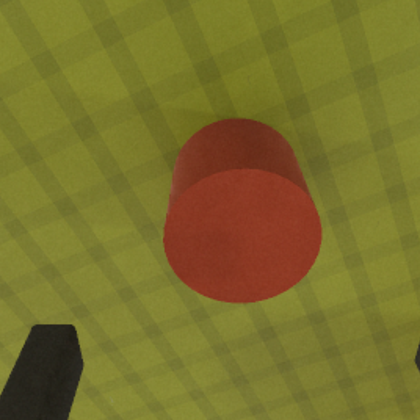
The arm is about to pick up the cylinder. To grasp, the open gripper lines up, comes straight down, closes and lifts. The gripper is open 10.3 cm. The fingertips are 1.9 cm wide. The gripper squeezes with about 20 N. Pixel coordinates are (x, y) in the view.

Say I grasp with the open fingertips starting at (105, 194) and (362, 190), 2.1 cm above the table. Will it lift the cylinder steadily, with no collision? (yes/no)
yes
